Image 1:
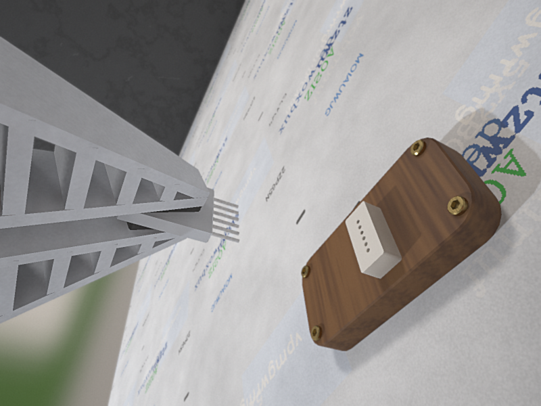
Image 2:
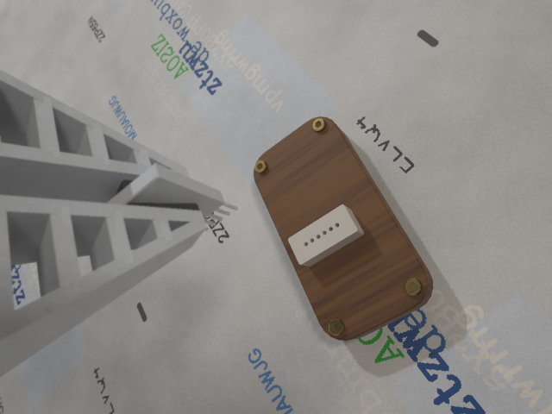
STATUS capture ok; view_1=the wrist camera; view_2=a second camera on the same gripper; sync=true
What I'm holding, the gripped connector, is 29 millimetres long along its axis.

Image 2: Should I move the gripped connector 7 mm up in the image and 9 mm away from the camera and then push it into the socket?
No. That move goes the wrong way. Move the gripped connector 7 mm up in the image and 9 mm towards the camera. Then slide it straight in.
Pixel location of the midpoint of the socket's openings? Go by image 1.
(362, 235)
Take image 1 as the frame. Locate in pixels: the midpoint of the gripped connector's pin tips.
(238, 223)
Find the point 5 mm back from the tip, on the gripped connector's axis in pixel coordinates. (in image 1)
(220, 217)
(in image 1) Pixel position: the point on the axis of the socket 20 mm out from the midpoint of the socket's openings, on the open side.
(310, 215)
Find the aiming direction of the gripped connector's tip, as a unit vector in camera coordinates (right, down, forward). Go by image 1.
[0.89, 0.29, 0.36]
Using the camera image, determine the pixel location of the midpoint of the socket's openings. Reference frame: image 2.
(321, 234)
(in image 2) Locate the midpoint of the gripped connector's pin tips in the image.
(217, 221)
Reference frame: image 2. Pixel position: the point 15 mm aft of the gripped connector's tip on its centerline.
(176, 208)
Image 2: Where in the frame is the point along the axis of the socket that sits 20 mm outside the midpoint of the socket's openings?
(295, 223)
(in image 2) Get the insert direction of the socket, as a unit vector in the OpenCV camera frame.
[0.48, 0.22, 0.85]
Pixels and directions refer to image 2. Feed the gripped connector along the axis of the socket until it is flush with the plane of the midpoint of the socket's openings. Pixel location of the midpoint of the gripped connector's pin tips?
(291, 244)
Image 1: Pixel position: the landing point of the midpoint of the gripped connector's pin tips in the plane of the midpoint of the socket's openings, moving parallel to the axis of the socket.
(366, 266)
